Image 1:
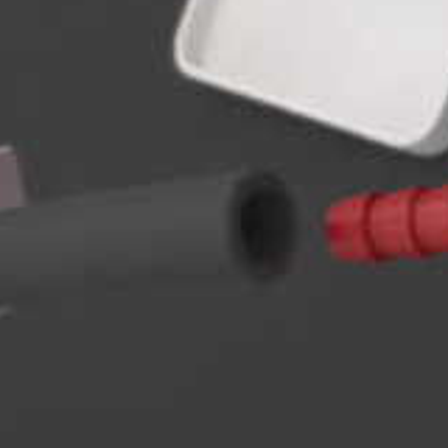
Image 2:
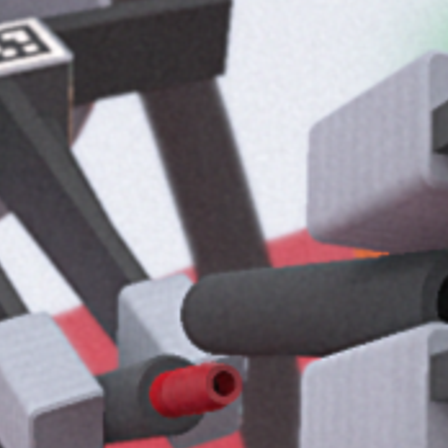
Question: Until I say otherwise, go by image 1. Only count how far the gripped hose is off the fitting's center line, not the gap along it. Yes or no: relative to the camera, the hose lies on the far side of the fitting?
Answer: No
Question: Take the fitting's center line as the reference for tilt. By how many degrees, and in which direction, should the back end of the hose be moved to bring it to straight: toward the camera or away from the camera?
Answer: 6.1°, toward the camera
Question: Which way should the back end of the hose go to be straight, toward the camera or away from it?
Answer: Toward the camera, by 6.1°.
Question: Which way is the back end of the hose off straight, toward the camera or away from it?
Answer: Away from the camera, by 6.1°.
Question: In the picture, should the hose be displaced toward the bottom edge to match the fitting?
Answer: Yes
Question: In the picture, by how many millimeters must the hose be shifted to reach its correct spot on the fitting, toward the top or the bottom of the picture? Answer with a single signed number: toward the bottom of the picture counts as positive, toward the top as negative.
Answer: +1 mm
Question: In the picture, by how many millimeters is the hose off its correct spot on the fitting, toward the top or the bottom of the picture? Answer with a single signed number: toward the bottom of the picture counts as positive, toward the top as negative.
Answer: -1 mm
